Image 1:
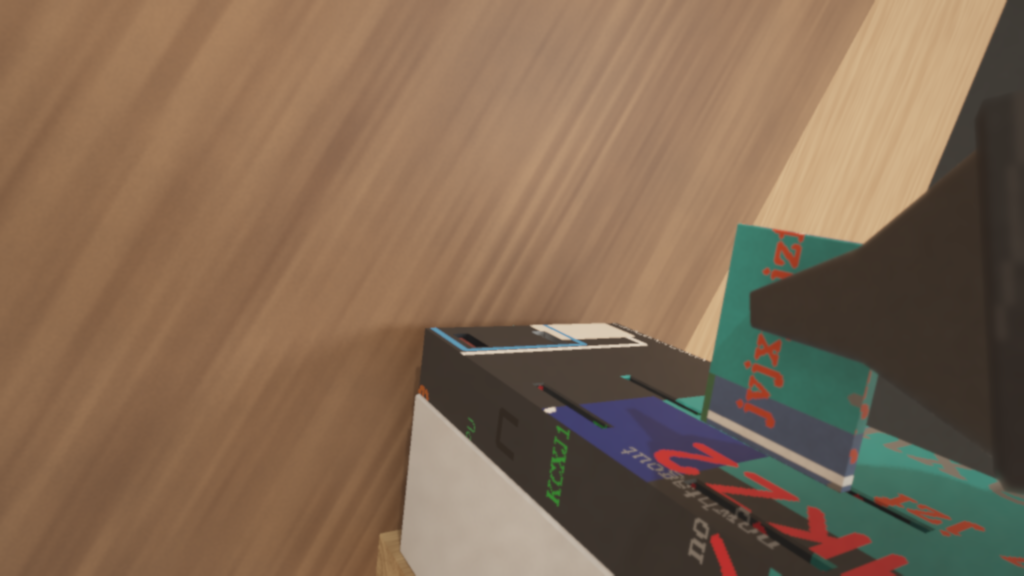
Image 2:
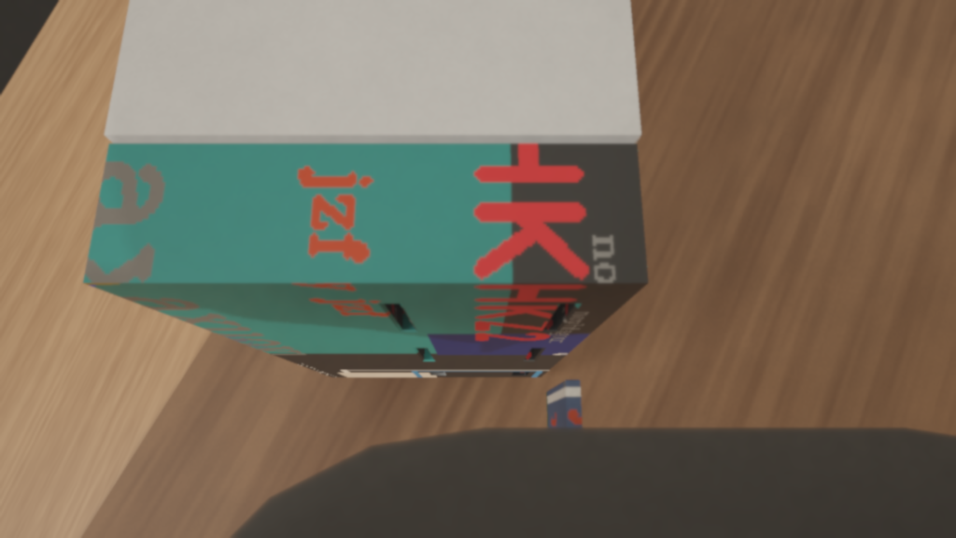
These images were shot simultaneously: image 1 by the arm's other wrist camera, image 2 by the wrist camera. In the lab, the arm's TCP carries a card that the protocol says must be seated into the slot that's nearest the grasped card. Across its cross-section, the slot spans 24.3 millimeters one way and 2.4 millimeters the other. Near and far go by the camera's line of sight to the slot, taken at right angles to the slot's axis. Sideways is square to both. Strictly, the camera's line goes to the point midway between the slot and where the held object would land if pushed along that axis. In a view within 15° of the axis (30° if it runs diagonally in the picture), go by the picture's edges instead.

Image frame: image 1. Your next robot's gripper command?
It's lined up and straight, so push it straight in.
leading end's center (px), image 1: (767, 452)
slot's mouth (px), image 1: (752, 519)
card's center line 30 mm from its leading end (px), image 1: (810, 249)
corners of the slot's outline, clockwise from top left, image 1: (686, 482), (696, 479), (833, 565), (822, 570)
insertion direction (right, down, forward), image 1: [-0.12, 0.98, 0.18]
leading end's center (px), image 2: (561, 386)
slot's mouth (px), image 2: (559, 319)
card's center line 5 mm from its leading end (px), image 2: (562, 418)
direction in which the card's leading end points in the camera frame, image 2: [0.00, -0.96, 0.27]
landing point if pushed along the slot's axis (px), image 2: (558, 319)
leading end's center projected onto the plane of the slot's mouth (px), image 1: (752, 519)
